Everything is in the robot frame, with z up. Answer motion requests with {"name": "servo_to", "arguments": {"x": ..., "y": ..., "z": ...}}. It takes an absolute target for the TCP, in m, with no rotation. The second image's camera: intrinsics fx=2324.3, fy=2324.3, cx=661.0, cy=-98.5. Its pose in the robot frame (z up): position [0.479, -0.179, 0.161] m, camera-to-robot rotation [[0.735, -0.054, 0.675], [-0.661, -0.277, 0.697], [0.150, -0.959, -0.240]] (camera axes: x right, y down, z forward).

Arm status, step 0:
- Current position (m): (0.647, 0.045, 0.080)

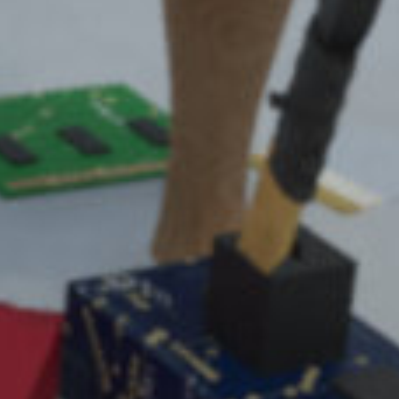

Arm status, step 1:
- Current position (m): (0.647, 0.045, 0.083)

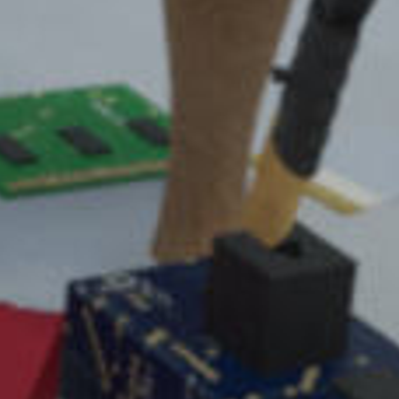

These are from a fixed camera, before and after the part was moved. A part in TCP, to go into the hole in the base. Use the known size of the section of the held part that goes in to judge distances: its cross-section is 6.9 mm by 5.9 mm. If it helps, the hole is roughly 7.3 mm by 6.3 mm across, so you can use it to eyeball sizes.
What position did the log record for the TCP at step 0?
(0.647, 0.045, 0.080)
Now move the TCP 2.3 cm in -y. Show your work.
Now at (0.647, 0.045, 0.083)
Move by (0.000, -0.023, 0.000)
x: 0.647 + 0.000 = 0.647
y: 0.045 - 0.023 = 0.022
z: 0.083 + 0.000 = 0.083
=> {"name": "servo_to", "arguments": {"x": 0.647, "y": 0.022, "z": 0.083}}
